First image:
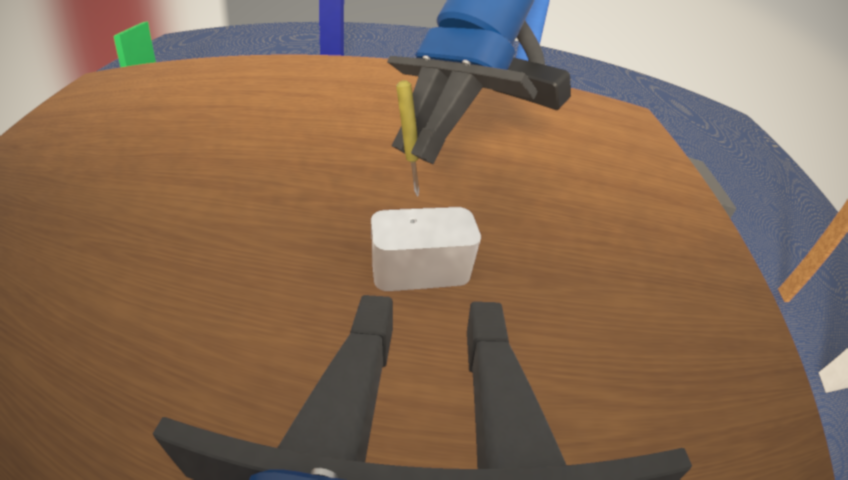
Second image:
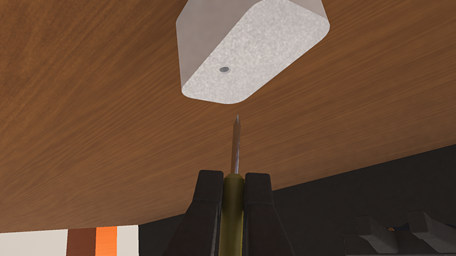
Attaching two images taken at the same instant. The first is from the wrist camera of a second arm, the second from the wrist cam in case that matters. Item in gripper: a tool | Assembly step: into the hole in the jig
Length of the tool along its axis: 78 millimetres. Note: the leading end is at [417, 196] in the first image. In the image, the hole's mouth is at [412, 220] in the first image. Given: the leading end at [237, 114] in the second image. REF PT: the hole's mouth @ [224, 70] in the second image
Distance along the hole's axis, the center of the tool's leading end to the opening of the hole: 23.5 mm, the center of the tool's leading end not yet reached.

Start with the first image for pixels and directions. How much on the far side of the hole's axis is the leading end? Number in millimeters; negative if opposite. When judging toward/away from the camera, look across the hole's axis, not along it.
-2
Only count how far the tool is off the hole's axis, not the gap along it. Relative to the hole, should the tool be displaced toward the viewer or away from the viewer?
Away from the viewer
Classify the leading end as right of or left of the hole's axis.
Right
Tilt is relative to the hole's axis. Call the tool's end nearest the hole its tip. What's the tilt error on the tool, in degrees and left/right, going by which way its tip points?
11° right
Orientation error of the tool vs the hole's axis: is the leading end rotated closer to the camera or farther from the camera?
Closer
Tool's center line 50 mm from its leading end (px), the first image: [408, 126]
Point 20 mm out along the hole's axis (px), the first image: [414, 198]
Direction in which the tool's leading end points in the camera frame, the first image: [0.10, 0.78, 0.62]
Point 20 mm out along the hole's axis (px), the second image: [230, 108]
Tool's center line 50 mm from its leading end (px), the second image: [231, 235]
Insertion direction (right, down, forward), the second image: [-0.14, -0.92, 0.38]
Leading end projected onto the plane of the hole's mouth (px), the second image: [230, 70]
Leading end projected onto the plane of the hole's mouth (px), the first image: [415, 222]
